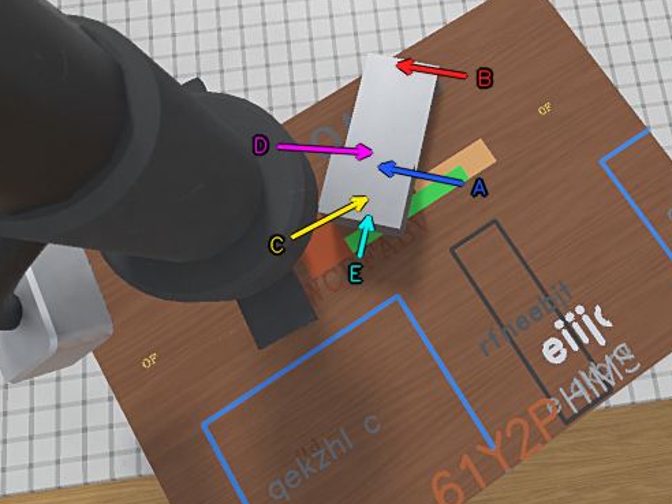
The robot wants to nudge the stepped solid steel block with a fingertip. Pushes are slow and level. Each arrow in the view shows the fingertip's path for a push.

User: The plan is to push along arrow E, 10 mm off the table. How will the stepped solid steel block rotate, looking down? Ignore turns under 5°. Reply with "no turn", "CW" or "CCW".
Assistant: no turn
